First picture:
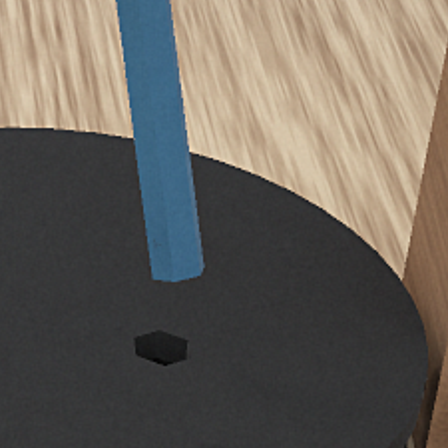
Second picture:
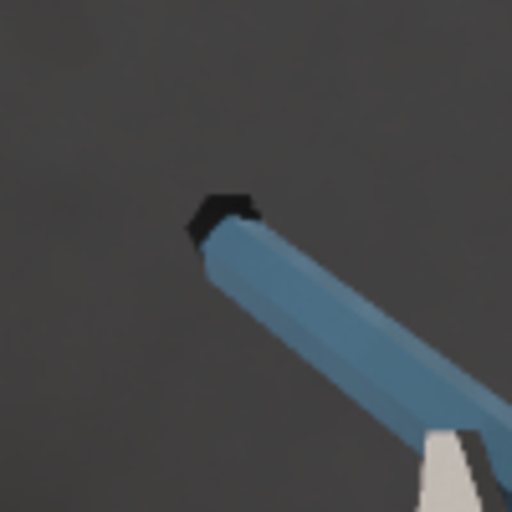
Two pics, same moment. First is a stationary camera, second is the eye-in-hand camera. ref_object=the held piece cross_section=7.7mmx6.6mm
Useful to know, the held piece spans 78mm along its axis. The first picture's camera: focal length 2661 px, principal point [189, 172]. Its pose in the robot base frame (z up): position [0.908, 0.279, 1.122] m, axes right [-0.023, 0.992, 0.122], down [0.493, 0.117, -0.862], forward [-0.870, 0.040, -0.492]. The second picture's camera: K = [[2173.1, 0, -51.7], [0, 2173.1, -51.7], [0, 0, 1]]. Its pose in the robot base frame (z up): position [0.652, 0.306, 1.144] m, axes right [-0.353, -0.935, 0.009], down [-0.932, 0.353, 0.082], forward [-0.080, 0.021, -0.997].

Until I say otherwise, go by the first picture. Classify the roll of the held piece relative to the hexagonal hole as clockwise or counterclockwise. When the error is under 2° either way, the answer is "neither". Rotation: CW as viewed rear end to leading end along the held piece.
Clockwise
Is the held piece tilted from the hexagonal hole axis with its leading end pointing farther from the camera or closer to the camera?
Closer
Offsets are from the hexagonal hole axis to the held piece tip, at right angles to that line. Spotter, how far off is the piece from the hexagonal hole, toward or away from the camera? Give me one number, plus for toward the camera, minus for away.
+1.1 mm
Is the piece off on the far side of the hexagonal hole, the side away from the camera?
No
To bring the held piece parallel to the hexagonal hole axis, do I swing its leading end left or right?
Left
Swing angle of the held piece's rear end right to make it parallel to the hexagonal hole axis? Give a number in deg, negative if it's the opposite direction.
14.8
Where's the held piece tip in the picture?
[178, 273]
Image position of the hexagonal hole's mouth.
[162, 347]
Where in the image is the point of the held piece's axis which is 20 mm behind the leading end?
[160, 132]
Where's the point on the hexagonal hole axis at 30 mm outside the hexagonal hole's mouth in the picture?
[188, 162]
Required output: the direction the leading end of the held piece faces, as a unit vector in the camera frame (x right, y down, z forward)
[0.12, 0.96, 0.26]
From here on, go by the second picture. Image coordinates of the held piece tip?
[234, 250]
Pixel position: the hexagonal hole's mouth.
[227, 230]
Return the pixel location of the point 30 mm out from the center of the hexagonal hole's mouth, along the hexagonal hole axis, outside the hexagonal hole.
[271, 299]
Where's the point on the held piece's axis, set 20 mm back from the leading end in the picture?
[332, 326]
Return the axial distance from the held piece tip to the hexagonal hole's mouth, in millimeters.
13.1
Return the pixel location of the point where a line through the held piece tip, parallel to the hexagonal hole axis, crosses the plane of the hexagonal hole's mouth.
[217, 223]
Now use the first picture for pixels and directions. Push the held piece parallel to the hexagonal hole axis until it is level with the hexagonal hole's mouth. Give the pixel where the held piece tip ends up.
[167, 352]
